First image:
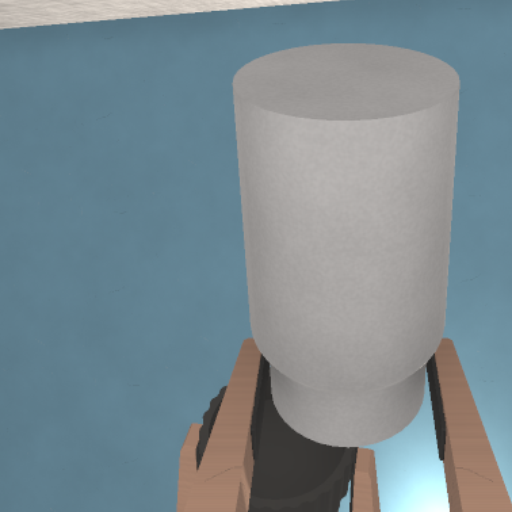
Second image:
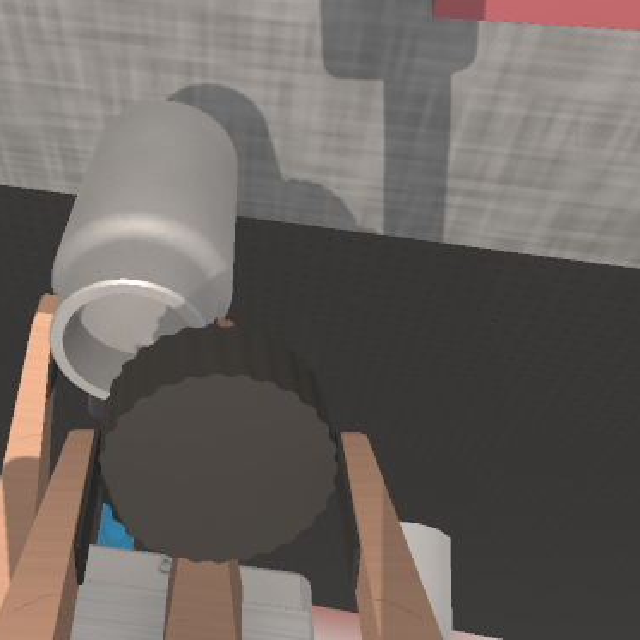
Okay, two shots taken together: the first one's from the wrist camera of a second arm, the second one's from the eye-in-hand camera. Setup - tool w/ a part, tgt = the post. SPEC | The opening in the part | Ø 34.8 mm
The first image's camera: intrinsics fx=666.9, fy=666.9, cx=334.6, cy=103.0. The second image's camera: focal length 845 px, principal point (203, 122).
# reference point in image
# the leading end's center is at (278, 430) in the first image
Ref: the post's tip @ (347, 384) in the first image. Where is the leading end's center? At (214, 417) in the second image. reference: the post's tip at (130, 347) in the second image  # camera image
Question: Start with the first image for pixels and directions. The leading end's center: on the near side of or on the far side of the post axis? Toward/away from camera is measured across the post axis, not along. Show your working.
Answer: Leading end at (278, 430), post at (347, 384)
Gap along the axis ≈ 23.8 mm
Pushed straight on, it lands at (274, 355)
Its miss has a component of 32.7 px to the far side
Scale that way ≈ 3.21 px/mm
Offset = 32.7 / 3.21 = 10.2 mm
So: Far side

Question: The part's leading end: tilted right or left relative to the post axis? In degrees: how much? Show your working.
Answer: Leading end at (278, 430)
10 mm back along its center line: (277, 454)
If it were straight, that would be at (280, 459)
The difference has a component of 2.7 px left
At about 3.89 px/mm, that's 2.7 / 3.89 = 0.7 mm
Its back end leans asin(0.7 / 10) = 4° that way, so its leading end points right
So: Right, 4 deg

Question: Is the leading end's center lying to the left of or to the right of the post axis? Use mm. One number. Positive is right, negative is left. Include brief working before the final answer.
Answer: Leading end at (278, 430), post at (347, 384)
Gap along the axis ≈ 23.8 mm
Pushed straight on, it lands at (274, 355)
Its miss has a component of 72.8 px left
Scale that way ≈ 4.32 px/mm
Offset = 72.8 / 4.32 = 16.9 mm
So: -16.9

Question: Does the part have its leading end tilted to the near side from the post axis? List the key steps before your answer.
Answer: Leading end at (278, 430)
10 mm back along its center line: (277, 454)
If it were straight, that would be at (280, 459)
The difference has a component of 4.4 px to the far side
At about 3.35 px/mm, that's 4.4 / 3.35 = 1.3 mm
Its back end leans asin(1.3 / 10) = 7° that way, so its leading end points to the near side
So: Yes

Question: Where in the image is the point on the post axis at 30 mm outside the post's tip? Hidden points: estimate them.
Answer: (348, 479)

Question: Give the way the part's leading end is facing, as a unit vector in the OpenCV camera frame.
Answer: [0.06, -0.87, -0.49]

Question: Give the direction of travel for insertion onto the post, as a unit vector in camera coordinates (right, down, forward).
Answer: [-0.01, -0.93, -0.38]

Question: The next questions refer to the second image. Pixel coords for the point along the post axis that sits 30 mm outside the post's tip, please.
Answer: (107, 466)

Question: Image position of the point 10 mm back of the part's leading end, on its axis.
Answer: (217, 458)

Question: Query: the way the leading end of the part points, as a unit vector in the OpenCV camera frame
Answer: [-0.04, -0.36, 0.93]

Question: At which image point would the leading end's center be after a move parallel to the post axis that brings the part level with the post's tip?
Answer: (220, 326)

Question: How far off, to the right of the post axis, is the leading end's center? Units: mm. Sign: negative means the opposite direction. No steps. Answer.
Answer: +17.7

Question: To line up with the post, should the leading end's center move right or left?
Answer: Left

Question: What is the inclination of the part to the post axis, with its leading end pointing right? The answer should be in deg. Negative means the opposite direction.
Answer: -5
